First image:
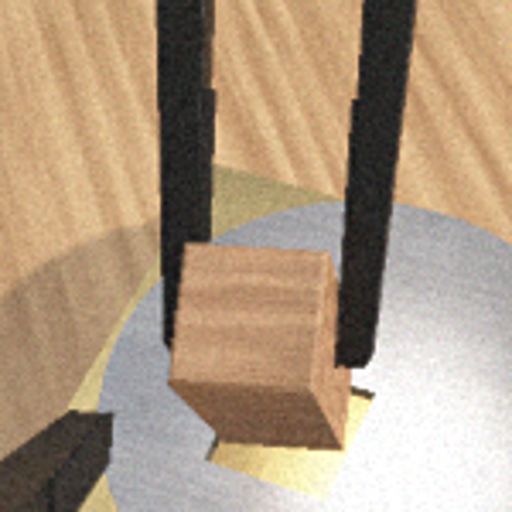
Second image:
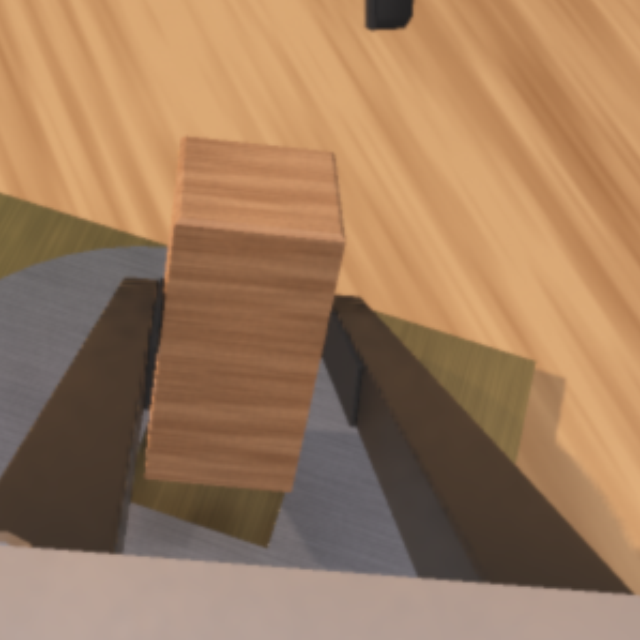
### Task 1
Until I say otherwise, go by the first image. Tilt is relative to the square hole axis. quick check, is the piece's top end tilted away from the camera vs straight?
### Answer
no
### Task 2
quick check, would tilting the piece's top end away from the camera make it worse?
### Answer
no
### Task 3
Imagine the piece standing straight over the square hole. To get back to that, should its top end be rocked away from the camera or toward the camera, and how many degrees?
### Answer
Away from the camera, 19 degrees.
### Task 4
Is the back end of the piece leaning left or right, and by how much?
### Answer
Left, 6°
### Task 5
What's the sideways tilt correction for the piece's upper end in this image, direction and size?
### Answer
Right, 6°
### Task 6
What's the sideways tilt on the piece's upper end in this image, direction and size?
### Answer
Left, 6°
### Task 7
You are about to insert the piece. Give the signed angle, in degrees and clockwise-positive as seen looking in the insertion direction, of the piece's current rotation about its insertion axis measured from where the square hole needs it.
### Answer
-15°
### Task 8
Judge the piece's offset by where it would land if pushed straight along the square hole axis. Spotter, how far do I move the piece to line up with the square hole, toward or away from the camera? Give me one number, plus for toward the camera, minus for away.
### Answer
+1.6 mm
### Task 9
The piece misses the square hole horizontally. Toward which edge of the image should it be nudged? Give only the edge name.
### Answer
left
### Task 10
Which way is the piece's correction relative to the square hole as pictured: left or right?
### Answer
Left
